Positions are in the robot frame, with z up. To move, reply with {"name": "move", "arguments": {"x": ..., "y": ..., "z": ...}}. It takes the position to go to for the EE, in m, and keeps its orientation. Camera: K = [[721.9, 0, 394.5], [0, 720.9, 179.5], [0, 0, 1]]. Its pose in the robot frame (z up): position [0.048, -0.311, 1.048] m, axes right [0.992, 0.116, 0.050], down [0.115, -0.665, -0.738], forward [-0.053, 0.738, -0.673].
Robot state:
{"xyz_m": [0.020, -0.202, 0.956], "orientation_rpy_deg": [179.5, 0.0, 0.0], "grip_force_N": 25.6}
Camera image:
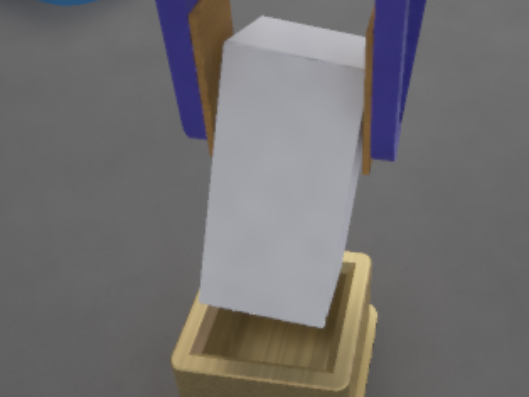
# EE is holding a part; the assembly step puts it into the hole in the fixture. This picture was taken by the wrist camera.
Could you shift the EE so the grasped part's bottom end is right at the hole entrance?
{"name": "move", "arguments": {"x": 0.020, "y": -0.202, "z": 0.948}}
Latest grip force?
25.6 N
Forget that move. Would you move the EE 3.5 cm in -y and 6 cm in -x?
{"name": "move", "arguments": {"x": -0.040, "y": -0.237, "z": 0.956}}
